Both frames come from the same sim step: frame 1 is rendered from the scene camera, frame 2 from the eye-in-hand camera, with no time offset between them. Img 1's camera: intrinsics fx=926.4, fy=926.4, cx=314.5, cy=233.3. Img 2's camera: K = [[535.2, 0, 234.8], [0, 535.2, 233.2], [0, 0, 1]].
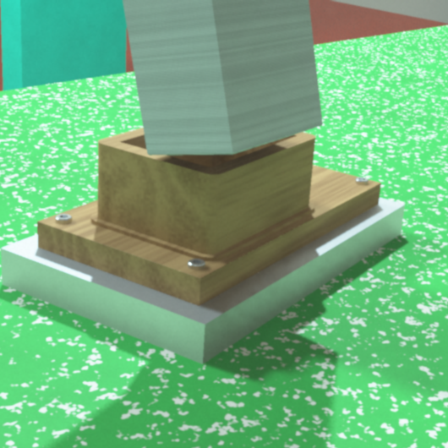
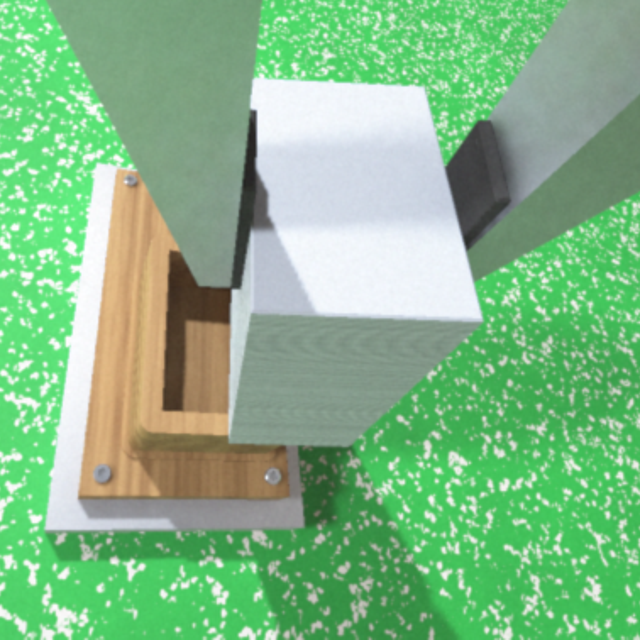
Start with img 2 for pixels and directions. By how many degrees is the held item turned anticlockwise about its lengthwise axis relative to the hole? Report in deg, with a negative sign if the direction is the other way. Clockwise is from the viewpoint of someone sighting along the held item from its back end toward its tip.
-3

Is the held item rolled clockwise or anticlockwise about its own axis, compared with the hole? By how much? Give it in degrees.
Clockwise, 3°

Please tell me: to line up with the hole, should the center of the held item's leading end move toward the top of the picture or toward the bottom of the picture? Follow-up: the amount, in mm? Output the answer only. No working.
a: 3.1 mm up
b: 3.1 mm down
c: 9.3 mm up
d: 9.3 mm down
c

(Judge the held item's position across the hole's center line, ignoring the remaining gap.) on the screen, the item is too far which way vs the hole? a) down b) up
a

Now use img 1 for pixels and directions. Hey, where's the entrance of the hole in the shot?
(212, 138)

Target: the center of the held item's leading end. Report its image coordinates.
(238, 140)

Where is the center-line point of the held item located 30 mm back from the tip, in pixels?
(224, 36)

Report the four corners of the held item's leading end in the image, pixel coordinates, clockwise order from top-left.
(147, 155), (242, 128), (323, 125), (233, 154)

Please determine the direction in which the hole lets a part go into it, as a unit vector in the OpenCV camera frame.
[-0.09, 0.92, 0.37]

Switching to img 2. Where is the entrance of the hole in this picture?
(223, 328)

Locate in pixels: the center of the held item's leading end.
(285, 360)

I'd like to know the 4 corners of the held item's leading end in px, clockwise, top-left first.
(231, 285), (334, 289), (348, 447), (228, 443)

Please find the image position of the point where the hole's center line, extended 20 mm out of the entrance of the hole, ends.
(245, 300)

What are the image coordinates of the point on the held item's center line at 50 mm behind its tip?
(317, 274)

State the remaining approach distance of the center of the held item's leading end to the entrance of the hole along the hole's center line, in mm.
5.2 mm

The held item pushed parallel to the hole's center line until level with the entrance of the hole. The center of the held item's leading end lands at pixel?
(278, 365)

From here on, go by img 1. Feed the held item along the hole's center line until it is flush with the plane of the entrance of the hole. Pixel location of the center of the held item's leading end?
(237, 156)

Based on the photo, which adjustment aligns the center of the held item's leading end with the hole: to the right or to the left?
Left

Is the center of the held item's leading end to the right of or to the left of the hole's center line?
Right
